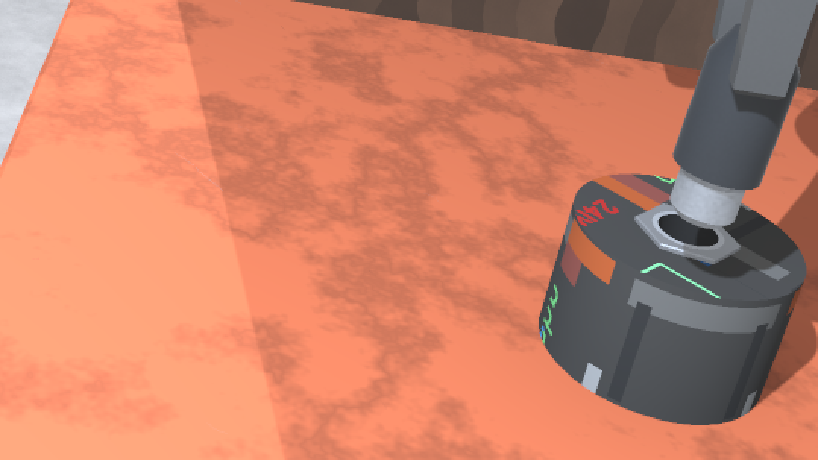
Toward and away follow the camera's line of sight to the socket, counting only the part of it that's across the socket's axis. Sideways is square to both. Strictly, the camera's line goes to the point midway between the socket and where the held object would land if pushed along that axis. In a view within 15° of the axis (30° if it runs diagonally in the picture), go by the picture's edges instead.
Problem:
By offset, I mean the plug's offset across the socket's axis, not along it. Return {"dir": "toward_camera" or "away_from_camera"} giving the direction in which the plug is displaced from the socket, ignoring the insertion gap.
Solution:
{"dir": "toward_camera"}

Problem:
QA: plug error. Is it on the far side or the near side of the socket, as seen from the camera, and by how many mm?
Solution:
Near side, 31.2 mm
